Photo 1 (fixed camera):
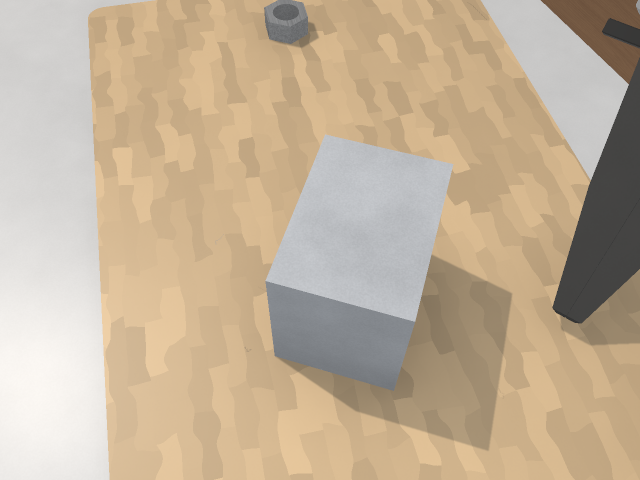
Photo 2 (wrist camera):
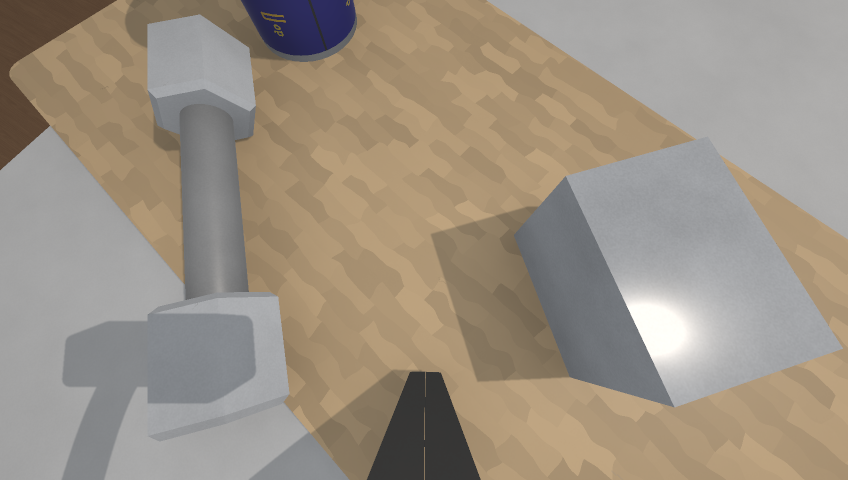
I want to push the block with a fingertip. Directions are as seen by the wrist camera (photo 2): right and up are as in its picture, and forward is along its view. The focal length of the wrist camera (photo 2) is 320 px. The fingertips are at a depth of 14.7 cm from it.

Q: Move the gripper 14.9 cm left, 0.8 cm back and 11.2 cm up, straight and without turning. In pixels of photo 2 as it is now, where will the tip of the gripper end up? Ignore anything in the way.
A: (84, 132)

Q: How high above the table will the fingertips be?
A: 4.8 cm

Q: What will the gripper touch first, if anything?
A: The dumbbell
